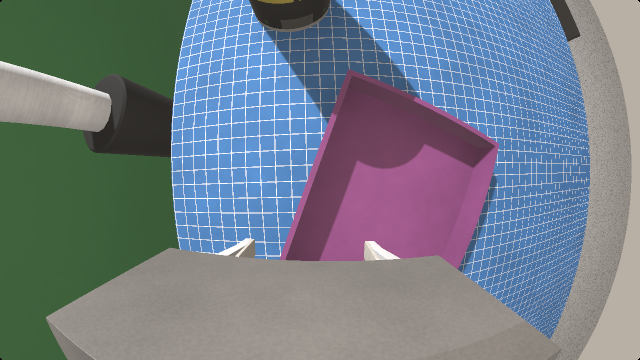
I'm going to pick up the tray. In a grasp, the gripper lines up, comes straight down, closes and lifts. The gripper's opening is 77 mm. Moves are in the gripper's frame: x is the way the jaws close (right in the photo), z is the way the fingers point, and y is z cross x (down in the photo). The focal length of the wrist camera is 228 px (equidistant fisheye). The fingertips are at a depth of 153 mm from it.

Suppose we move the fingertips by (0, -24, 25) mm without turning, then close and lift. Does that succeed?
Yes

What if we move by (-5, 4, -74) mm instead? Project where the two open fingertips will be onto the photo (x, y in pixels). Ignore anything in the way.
(202, 307) and (383, 317)

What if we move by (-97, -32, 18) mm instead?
(160, 195) and (235, 198)
